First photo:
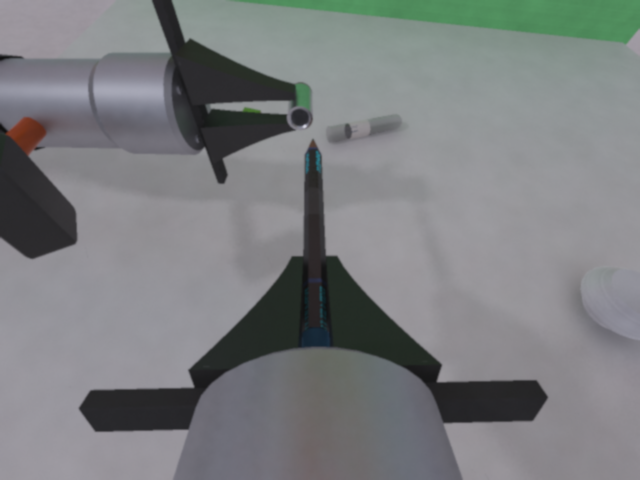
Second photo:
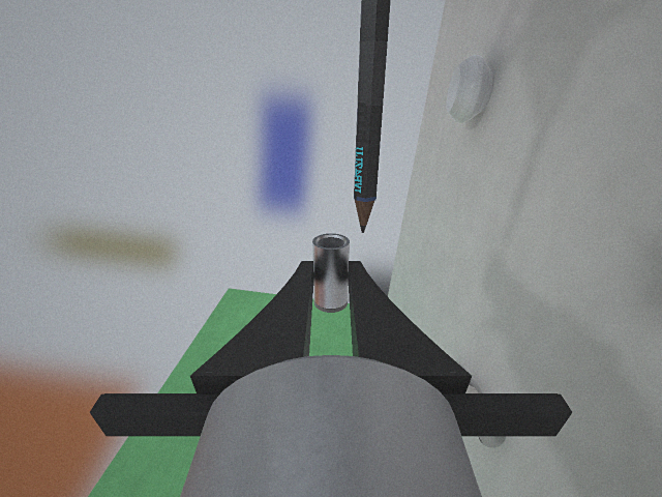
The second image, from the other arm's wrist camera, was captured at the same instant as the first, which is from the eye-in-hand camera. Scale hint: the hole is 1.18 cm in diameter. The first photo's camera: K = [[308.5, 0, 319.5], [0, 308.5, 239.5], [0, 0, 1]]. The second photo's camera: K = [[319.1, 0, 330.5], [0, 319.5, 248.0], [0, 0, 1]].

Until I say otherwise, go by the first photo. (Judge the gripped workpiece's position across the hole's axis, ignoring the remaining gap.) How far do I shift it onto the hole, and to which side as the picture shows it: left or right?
9 mm to the left
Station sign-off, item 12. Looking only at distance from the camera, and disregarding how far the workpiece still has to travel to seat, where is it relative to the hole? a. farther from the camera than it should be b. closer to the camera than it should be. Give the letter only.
a
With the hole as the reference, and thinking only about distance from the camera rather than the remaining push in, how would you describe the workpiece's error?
Further from the camera than the target
